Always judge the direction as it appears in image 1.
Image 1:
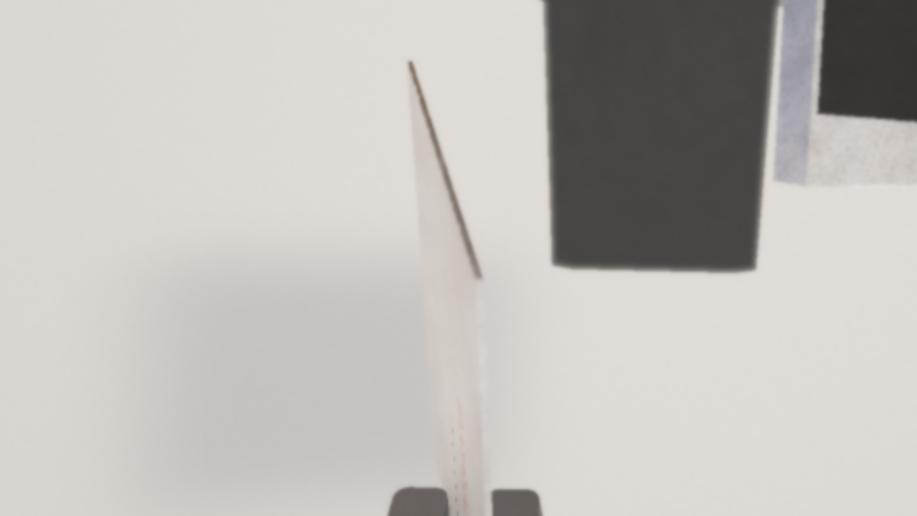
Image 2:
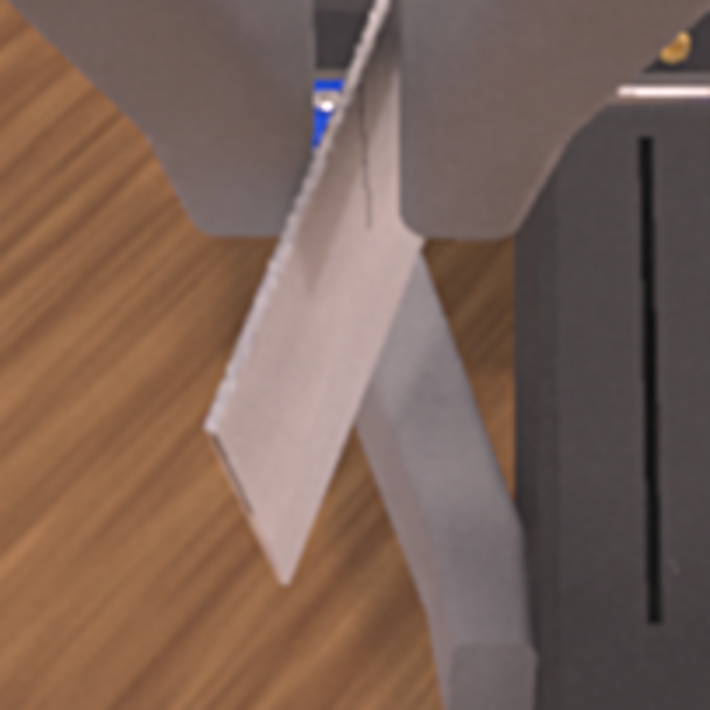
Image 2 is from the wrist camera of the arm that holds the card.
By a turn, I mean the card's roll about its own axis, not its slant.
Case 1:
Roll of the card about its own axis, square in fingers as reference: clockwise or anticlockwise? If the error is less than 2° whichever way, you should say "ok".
anticlockwise
